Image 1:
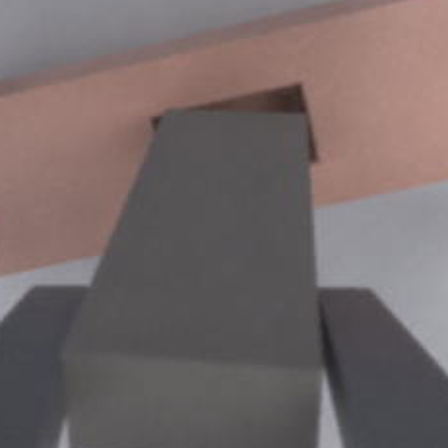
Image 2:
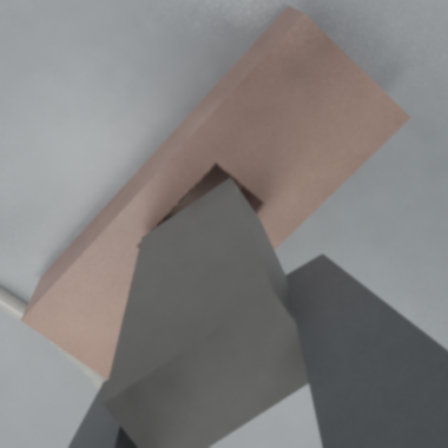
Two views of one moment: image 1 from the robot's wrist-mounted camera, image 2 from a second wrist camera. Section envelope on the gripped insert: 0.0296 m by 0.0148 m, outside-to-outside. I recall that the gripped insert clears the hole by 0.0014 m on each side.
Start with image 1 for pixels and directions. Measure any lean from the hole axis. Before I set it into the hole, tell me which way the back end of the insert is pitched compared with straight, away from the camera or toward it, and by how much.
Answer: Away from the camera by 6°
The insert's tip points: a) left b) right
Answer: b
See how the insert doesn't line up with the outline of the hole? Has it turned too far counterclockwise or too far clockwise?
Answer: clockwise
